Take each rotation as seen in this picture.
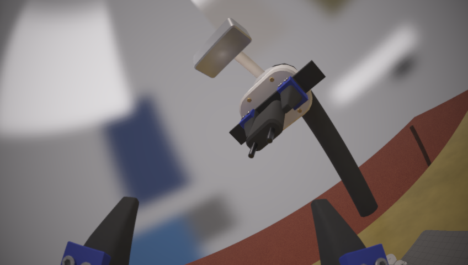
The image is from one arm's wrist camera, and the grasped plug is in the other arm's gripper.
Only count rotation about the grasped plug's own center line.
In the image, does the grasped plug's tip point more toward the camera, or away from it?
toward
